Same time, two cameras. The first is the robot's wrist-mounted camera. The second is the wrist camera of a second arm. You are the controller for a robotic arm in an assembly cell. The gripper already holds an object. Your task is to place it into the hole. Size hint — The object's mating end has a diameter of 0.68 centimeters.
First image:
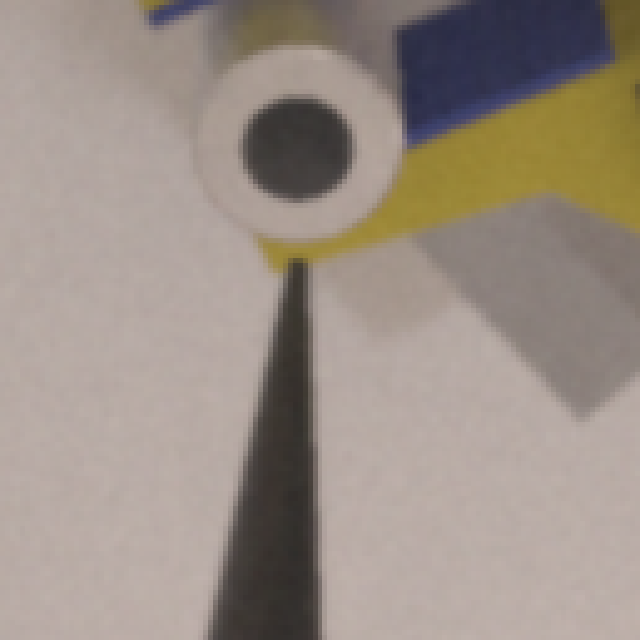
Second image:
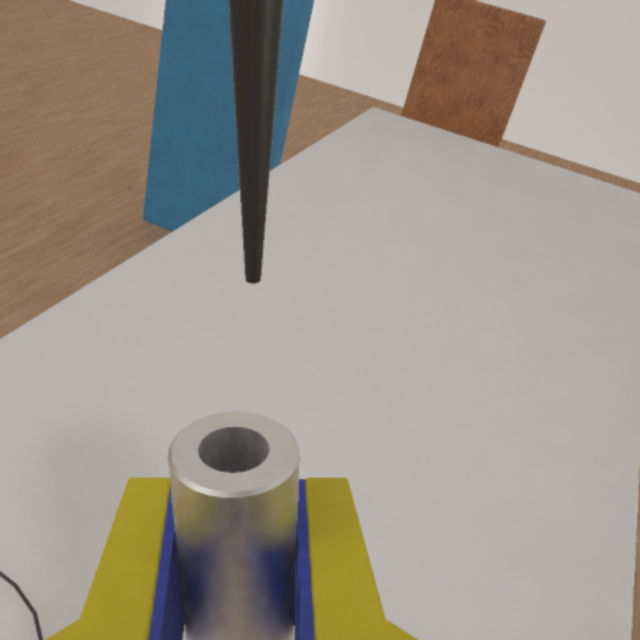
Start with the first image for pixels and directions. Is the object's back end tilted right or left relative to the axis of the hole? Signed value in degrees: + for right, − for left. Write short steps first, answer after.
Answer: Leading end at (297,268)
30 mm back along its center line: (271,566)
If it were straight, that would be at (300,566)
The difference has a component of 28.3 px left
At about 20.21 px/mm, that's 28.3 / 20.21 = 1.4 mm
Its back end leans asin(1.4 / 30) = 3° that way, so its leading end points right
Final answer: -3

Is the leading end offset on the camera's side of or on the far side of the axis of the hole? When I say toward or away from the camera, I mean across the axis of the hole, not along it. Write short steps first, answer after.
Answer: The first image: leading end at (297,268), hole at (297,149)
The second image: leading end at (253,280), hole at (233,448)
Let g be the gap along the axis, d the offset away from the first image's camera, and s the offset to the right in the first image
s ≈ -0.1 mm
In the first image it looks 6.6 mm out along the axis: 0.44 g + 0.9 d = 6.6
In the second image it looks 14.4 mm out along the axis: 0.76 g + 0.29 d - 0.58 s = 14.4
Solving: g = 19.8 mm, d = -2.3 mm
Final answer: Camera's side

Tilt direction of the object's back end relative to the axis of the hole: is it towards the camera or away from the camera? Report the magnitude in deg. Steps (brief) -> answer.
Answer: Leading end at (297,268)
30 mm back along its center line: (271,566)
If it were straight, that would be at (300,566)
The difference has a component of 0.2 px away from the camera
At about 16.72 px/mm, that's 0.2 / 16.72 = 0.0 mm
Its back end leans asin(0.0 / 30) = 0° that way
Final answer: 0 degrees
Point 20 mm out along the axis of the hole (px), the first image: (299,306)
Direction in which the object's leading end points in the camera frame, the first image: [0.04, -0.67, 0.74]
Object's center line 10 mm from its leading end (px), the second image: (254,163)
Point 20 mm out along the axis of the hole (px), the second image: (228,272)
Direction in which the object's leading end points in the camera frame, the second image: [-0.02, 0.82, 0.57]
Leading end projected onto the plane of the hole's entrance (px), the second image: (254,454)
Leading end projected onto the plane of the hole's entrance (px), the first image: (296,115)

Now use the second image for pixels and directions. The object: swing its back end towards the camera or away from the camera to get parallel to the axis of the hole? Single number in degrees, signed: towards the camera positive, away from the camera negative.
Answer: 2

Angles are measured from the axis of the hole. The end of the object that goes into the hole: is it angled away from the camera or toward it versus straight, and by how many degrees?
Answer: Toward the camera, 2°
